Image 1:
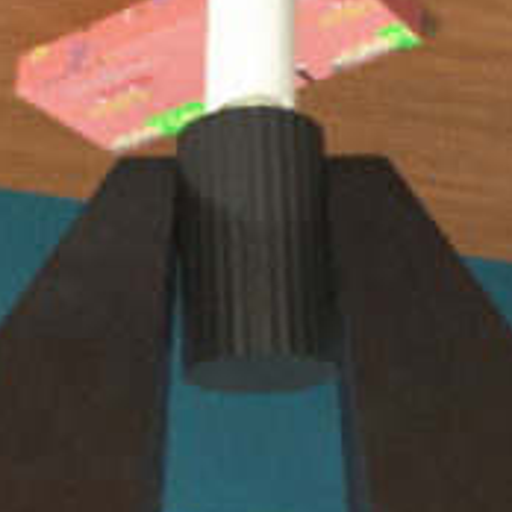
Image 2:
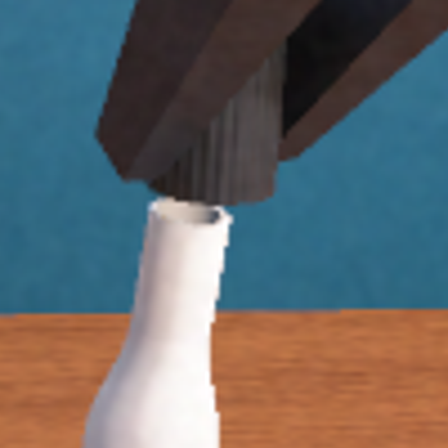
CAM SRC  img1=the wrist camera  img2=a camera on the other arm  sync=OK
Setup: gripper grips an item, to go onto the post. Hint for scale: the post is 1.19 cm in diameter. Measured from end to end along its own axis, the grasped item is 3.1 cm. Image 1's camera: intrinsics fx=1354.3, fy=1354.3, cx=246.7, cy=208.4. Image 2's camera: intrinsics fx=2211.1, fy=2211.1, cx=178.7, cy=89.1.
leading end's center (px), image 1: (250, 137)
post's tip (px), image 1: (251, 117)
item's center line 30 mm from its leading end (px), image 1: (259, 364)
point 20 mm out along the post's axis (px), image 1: (249, 253)
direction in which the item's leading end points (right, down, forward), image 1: [-0.04, -0.93, 0.37]
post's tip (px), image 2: (190, 211)
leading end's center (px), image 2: (210, 186)
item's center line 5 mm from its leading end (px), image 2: (212, 153)
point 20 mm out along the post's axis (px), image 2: (212, 82)
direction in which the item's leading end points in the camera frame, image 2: [-0.06, 0.97, 0.23]
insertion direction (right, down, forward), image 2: [-0.16, 0.95, 0.27]
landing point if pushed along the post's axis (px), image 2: (204, 219)
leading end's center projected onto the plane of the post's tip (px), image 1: (250, 104)
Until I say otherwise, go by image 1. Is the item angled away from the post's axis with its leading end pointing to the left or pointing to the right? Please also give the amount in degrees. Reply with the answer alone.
left, 3°
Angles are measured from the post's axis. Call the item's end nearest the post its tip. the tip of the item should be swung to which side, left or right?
right
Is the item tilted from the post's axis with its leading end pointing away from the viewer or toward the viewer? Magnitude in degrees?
toward, 5°
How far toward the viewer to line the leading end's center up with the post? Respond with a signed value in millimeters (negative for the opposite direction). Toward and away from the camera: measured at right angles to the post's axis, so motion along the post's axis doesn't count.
-3.2
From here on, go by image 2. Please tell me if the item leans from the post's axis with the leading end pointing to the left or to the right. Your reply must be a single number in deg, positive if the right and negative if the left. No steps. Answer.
6
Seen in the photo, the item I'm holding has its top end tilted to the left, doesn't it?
Yes
